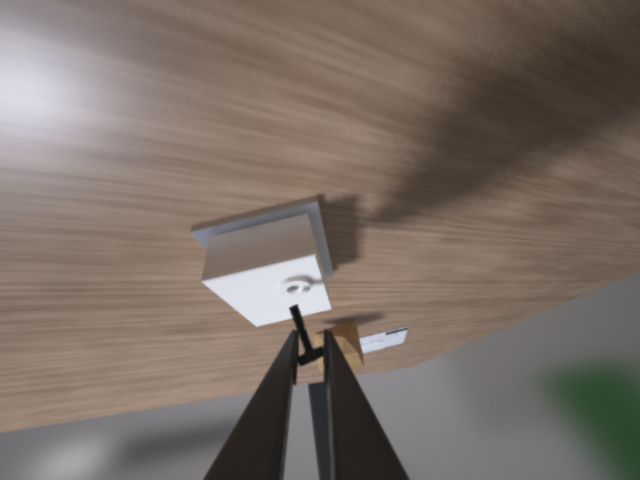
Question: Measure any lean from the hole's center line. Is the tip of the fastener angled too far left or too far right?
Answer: Too far left
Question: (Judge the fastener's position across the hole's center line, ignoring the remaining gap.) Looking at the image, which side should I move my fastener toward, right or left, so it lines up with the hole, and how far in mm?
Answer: Right, 1.8 mm
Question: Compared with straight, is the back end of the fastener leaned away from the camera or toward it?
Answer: Away from the camera
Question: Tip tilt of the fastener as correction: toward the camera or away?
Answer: As correction, the tip should be tilted 15.1° away from the camera.
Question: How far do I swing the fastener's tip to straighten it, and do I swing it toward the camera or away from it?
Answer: 15.1°, away from the camera
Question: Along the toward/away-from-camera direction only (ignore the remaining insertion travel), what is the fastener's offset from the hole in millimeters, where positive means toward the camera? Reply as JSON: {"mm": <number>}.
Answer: {"mm": -2.9}
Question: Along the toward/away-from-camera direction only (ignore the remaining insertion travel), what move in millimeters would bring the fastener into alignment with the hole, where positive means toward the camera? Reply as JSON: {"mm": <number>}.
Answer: {"mm": 2.9}
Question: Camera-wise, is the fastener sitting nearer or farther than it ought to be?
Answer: farther
